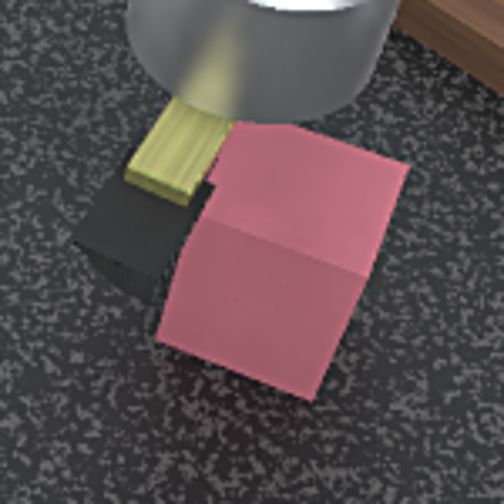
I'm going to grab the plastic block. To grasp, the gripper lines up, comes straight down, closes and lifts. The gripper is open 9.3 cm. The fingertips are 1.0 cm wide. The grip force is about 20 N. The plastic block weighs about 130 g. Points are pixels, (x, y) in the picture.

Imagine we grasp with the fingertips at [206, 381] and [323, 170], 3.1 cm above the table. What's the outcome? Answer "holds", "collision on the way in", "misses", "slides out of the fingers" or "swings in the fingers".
holds
